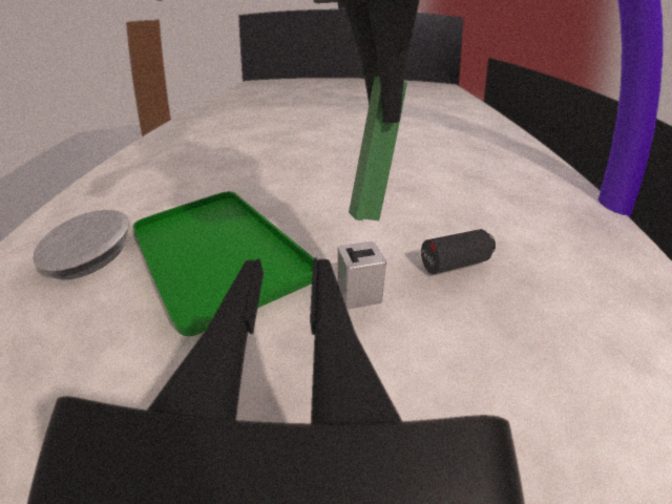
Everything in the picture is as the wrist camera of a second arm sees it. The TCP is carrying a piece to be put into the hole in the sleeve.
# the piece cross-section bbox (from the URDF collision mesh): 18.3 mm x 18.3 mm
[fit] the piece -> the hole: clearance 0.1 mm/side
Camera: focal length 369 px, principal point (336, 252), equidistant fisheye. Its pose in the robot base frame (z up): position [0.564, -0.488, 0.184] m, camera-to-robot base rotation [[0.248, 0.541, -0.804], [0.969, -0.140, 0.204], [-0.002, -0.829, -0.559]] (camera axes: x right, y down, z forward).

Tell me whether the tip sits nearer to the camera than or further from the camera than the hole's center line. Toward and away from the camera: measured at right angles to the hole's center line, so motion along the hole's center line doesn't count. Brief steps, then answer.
Tip at (364, 217), hole at (361, 253)
Gap along the axis ≈ 27.1 mm
Pushed straight in, it lands at (363, 251)
Its miss has a component of 2.6 px further from the camera
Scale that way ≈ 0.79 px/mm
Offset = 2.6 / 0.79 = 3.3 mm
Answer: Further
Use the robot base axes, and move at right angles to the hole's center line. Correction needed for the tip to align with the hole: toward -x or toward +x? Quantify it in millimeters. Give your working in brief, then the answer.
Move to the right ≈ -1.3 mm, along [0.33, 0.94, 0.00]
Move further from the camera ≈ -3.3 mm, along [-0.94, 0.33, 0.00]
x: -1.3 × 0.33 + -3.3 × -0.94 = 2.7 mm
Answer: 2.7 mm +x
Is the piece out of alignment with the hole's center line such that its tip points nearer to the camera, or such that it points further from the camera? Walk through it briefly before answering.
If it were straight, the piece would be seen about 61° from end-on
It's seen about 77° from end-on
Its upper end leans 77 - 61 = 16° further from the camera, so its tip points nearer to the camera
Answer: Nearer
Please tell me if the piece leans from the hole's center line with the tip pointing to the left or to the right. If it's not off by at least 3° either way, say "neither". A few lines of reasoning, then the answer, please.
Tip at (364, 217)
50 mm back along its center line: (379, 144)
If it were straight, that would be at (367, 146)
The difference has a component of 12.3 px to the right
At about 1.59 px/mm, that's 12.3 / 1.59 = 7.7 mm
Its upper end leans asin(7.7 / 50) = 9° that way, so its tip points to the left
Answer: Left
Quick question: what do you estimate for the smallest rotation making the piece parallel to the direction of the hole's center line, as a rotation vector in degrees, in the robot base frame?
[14, 12, 0]
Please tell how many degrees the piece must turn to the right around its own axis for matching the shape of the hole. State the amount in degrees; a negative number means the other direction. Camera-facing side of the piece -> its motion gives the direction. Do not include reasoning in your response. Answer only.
2
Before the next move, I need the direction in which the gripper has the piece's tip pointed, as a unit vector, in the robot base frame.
[0.20, -0.23, -0.95]
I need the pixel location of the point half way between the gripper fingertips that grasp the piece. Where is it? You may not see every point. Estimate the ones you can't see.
(384, 117)
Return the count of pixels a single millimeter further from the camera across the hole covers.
0.8
